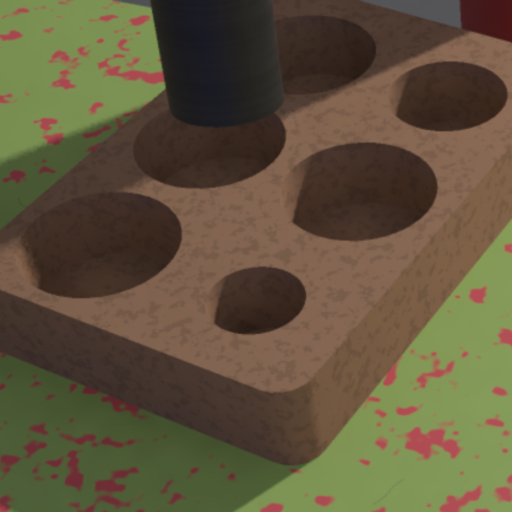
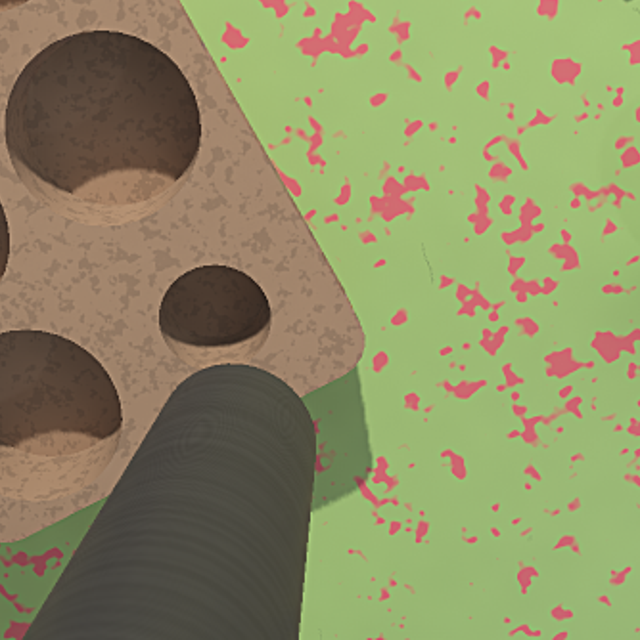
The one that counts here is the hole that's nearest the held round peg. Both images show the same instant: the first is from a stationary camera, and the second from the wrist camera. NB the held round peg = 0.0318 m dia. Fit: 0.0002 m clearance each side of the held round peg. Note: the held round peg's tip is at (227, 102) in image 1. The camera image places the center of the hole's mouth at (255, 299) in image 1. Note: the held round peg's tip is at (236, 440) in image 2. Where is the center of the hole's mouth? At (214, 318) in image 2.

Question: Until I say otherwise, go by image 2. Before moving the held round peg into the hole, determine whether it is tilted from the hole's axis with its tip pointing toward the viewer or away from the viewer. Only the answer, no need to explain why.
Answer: away
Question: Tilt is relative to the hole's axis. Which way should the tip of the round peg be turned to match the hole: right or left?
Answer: Left
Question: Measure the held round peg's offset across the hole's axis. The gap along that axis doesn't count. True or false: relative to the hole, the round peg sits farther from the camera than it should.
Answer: False
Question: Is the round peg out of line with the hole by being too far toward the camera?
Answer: Yes
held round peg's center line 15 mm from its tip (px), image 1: (219, 50)
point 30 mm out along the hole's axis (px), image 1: (241, 226)
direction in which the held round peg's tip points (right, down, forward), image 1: [0.01, 0.79, 0.61]
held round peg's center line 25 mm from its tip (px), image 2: (217, 496)
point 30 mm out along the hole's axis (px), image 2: (214, 359)
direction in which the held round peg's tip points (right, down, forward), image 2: [0.20, -0.09, 0.98]
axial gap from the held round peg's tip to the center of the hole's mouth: 76 mm
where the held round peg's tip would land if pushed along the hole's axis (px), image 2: (229, 313)
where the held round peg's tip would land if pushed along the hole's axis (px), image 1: (266, 305)
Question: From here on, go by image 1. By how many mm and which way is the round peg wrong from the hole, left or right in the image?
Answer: 3 mm right
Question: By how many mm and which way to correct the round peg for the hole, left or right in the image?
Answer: 3 mm left
